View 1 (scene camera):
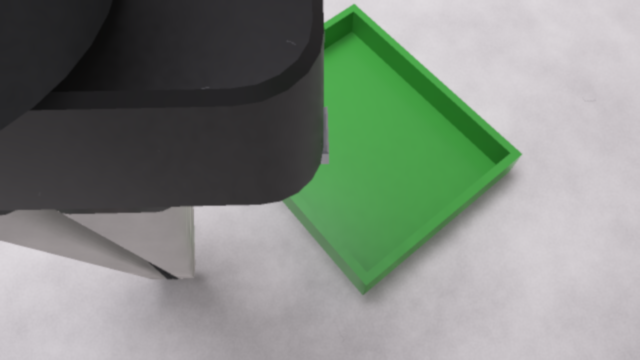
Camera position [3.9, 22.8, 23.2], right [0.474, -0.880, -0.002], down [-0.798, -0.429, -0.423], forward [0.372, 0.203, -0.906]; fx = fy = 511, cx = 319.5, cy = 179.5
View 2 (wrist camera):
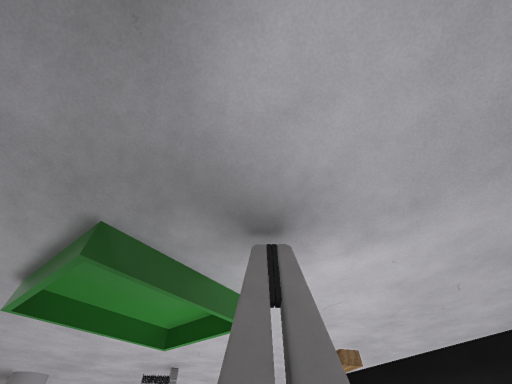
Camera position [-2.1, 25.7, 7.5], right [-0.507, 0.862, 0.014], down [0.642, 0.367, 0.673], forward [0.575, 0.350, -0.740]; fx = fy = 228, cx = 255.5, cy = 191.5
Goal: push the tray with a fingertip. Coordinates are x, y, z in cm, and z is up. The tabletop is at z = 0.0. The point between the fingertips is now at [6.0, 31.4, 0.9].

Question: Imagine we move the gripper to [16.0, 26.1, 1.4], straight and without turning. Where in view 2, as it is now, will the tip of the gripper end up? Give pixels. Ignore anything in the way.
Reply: [122, 309]

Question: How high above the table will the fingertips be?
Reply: 1.4 cm

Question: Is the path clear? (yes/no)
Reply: no
